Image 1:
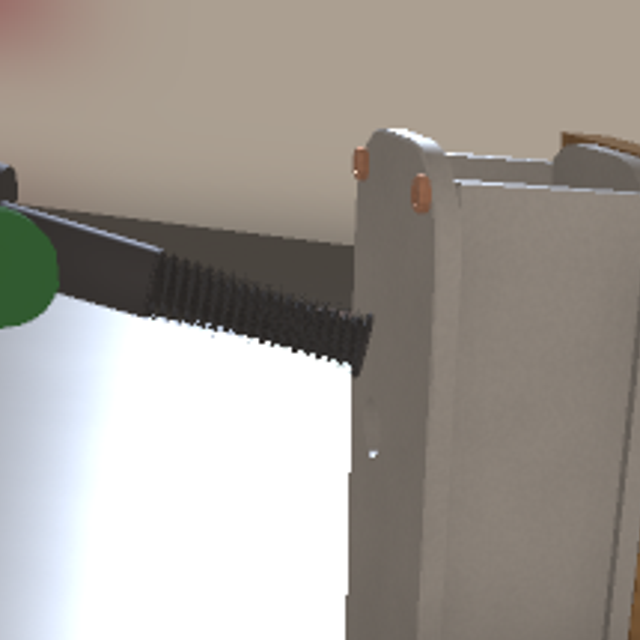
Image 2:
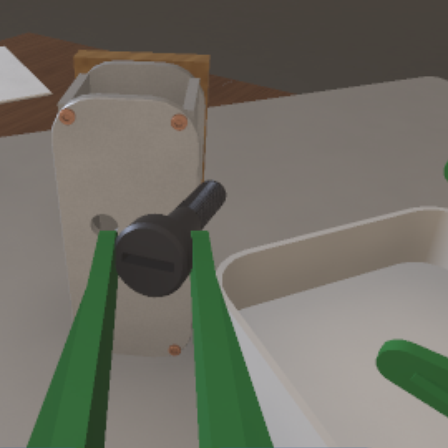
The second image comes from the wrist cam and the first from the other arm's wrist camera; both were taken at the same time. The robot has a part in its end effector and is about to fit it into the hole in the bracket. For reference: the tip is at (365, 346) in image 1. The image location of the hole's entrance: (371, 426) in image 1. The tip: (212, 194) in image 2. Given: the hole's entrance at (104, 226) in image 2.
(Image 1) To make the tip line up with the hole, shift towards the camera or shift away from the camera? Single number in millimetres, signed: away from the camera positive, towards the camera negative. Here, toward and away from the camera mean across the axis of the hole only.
35.4

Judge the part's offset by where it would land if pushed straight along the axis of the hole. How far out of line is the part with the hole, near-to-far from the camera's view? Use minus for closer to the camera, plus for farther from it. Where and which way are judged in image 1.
-35.4 mm

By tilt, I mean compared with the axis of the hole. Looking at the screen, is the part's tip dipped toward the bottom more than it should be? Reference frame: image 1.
Yes

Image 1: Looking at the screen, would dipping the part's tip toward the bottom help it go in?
No

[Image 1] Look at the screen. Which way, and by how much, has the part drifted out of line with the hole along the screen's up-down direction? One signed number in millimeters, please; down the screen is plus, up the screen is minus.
-10.0 mm

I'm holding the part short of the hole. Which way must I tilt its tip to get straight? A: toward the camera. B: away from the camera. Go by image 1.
B

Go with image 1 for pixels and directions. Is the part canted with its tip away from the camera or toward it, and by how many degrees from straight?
Tip toward the camera, 10°
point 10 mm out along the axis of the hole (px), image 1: (301, 427)
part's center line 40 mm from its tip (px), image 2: (158, 250)
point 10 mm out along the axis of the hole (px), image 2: (97, 245)
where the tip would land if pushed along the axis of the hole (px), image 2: (213, 177)
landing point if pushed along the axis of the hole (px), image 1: (442, 347)
